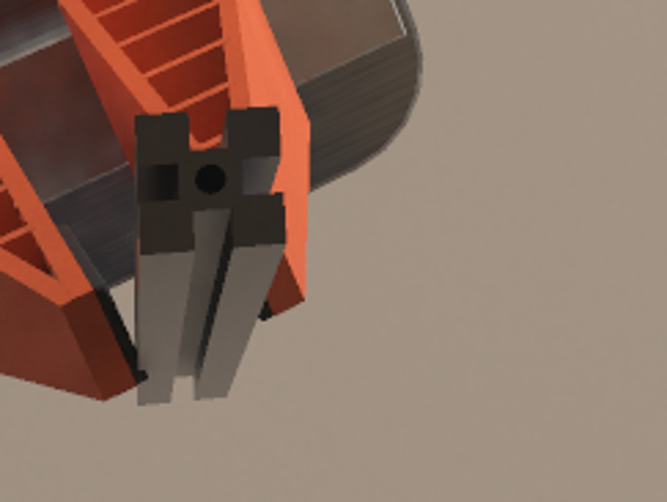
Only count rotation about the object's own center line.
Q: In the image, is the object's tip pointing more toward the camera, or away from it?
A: toward
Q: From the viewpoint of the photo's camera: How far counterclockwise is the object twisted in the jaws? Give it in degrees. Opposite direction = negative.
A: -22
